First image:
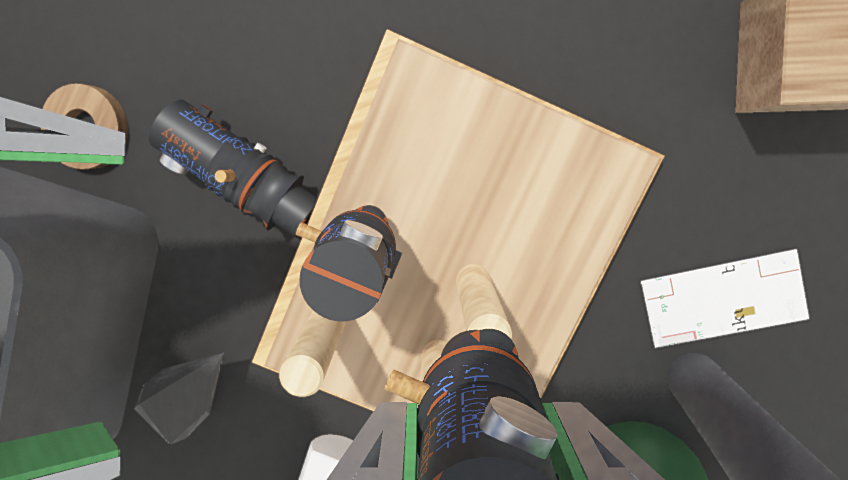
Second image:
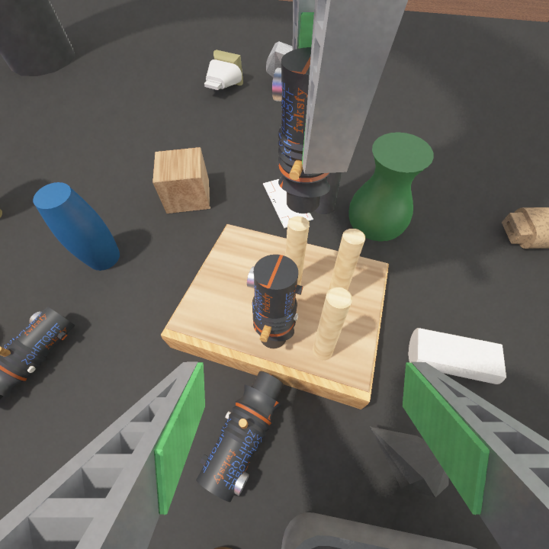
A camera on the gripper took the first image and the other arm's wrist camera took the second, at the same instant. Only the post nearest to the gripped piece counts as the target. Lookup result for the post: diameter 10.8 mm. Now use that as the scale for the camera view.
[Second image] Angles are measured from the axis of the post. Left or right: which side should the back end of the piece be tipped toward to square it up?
Right
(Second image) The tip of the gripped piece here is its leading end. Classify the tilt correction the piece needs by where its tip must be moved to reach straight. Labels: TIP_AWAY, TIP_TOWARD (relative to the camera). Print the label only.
TIP_TOWARD
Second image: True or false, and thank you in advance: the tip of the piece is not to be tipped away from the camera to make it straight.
True
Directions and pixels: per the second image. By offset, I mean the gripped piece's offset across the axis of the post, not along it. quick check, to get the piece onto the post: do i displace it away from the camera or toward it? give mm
away from the camera, 4.8 mm
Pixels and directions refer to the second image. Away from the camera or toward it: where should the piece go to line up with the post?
Away from it
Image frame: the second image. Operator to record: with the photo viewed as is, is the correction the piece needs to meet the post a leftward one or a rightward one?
Leftward
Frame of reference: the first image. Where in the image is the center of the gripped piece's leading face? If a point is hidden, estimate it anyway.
(475, 363)
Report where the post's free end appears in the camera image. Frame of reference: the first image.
(489, 336)
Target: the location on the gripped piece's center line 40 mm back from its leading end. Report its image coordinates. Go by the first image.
(483, 457)
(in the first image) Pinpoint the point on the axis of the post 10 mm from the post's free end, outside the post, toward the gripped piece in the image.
(494, 352)
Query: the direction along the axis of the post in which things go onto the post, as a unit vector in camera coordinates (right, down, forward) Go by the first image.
[0.00, -0.20, 0.98]
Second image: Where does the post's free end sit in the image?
(298, 222)
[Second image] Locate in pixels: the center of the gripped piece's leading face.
(302, 202)
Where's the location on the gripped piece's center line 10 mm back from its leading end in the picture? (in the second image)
(303, 184)
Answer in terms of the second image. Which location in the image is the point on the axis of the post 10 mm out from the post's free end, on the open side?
(300, 206)
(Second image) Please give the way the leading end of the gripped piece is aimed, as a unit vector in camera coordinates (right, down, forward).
[0.02, 0.57, 0.82]
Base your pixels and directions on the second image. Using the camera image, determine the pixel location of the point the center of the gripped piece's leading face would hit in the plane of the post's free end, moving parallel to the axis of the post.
(299, 229)
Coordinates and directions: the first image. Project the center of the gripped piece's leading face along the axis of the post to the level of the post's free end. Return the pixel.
(469, 335)
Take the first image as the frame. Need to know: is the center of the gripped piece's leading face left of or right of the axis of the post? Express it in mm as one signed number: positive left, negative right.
4.7
